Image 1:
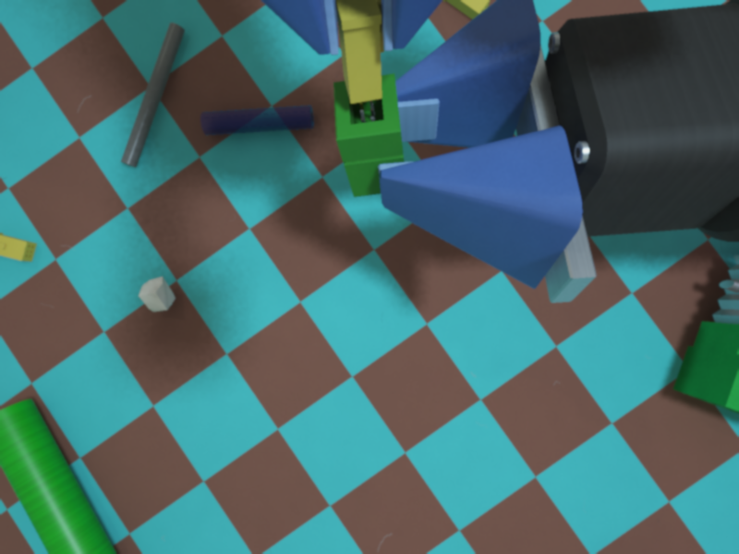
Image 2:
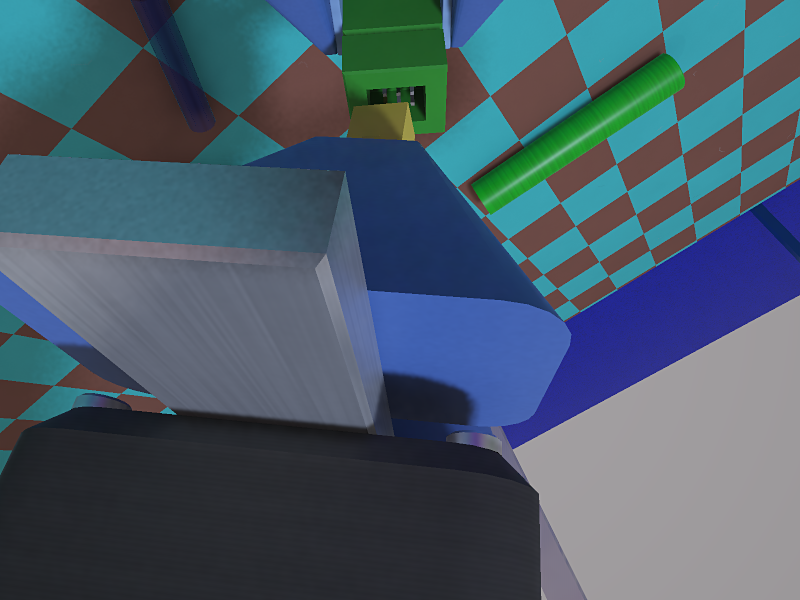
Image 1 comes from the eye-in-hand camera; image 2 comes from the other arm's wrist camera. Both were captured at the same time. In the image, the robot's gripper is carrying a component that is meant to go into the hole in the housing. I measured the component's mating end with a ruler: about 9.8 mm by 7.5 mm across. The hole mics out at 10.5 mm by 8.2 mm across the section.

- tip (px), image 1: (362, 88)
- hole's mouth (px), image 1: (365, 105)
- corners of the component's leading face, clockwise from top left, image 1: (344, 78), (373, 73), (382, 99), (350, 104)
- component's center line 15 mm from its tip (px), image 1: (358, 30)
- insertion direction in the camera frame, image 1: [0.13, 0.36, 0.93]
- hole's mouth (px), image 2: (397, 105)
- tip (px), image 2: (385, 120)
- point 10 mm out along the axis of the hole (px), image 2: (399, 147)
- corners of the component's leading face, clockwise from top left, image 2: (354, 105), (408, 100), (415, 134), (364, 138)
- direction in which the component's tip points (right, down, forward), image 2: [0.11, -0.85, 0.51]
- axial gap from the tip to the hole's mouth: 3 mm
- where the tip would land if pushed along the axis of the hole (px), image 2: (384, 107)
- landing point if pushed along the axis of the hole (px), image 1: (364, 97)
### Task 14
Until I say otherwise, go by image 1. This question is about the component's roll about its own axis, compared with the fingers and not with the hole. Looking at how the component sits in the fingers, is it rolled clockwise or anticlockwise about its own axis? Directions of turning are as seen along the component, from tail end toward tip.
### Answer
anticlockwise
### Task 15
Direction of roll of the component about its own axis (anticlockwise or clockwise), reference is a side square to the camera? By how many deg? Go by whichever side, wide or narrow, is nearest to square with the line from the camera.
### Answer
anticlockwise, 8 degrees
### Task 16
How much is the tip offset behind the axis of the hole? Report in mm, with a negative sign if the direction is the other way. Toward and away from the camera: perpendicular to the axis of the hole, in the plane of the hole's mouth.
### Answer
2
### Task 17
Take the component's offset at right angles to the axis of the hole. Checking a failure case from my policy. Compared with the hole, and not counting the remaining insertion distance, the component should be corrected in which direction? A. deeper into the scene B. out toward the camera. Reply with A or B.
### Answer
B
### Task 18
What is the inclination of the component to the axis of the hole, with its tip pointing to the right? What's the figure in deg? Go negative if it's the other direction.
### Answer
-6
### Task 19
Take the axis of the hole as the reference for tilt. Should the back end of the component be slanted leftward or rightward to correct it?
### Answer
It should be slanted leftward.
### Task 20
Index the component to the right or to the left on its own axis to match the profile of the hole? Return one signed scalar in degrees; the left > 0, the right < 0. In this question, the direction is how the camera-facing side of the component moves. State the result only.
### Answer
8
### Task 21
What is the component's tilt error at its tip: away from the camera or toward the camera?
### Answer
The tip is off by 8° toward the camera.
